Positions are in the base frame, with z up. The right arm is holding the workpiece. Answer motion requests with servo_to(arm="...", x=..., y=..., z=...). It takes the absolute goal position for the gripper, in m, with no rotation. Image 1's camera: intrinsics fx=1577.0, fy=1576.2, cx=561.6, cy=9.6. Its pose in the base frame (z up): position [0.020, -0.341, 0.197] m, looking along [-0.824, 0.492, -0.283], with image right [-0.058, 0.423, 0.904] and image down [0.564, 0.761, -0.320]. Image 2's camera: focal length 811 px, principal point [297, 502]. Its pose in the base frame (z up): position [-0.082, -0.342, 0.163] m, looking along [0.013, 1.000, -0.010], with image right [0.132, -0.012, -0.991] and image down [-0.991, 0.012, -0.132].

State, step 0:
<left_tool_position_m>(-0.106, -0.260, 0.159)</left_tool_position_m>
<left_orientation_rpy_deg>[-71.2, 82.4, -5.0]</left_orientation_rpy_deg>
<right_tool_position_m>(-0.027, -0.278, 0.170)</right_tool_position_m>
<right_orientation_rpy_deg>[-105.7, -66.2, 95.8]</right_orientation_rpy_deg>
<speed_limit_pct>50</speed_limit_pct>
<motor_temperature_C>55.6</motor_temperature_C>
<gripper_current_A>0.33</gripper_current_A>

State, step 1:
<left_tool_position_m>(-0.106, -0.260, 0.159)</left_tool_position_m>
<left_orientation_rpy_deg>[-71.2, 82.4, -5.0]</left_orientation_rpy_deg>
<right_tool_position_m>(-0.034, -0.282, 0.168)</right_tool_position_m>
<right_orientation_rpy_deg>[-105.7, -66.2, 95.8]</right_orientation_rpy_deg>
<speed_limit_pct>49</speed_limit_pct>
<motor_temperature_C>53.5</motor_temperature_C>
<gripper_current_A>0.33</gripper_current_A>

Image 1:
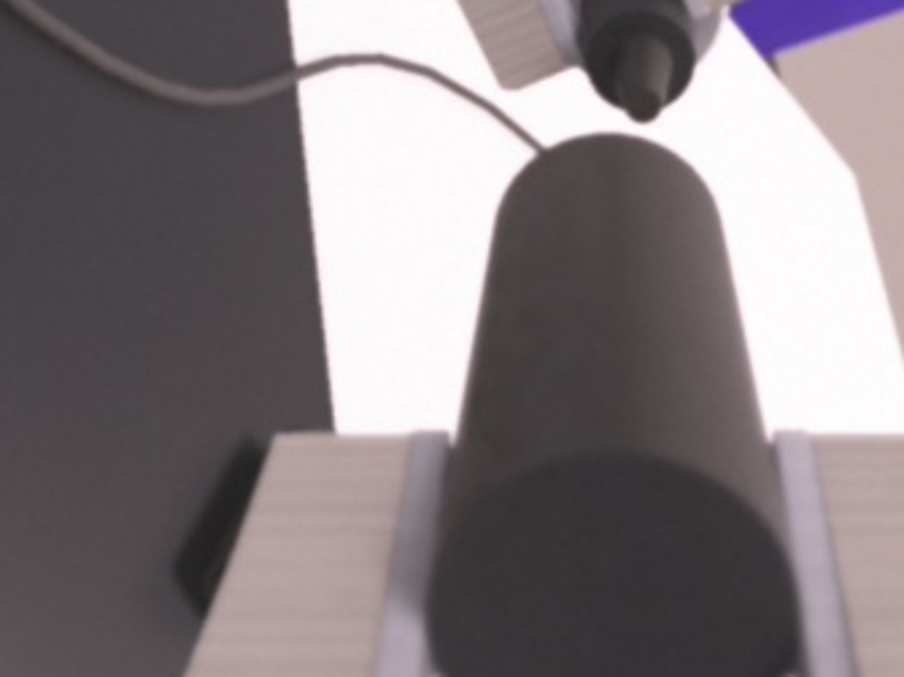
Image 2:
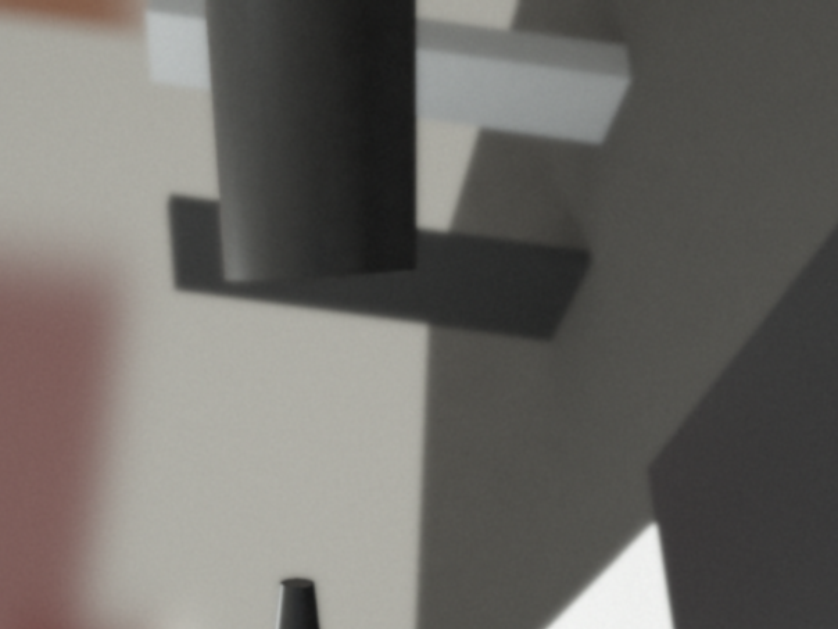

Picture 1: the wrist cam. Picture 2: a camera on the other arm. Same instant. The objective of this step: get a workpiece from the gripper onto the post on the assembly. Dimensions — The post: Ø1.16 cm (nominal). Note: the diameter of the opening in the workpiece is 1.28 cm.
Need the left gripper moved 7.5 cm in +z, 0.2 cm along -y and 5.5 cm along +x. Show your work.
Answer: Now at (-0.106, -0.260, 0.159)
Move by (0.055, -0.002, 0.075)
x: -0.106 + 0.055 = -0.051
y: -0.260 - 0.002 = -0.262
z: 0.159 + 0.075 = 0.234
Final answer: servo_to(arm="left", x=-0.051, y=-0.262, z=0.234)
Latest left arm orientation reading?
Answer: [-71.2, 82.4, -5.0]
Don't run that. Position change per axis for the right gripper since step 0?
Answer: (-0.007, -0.004, -0.002)
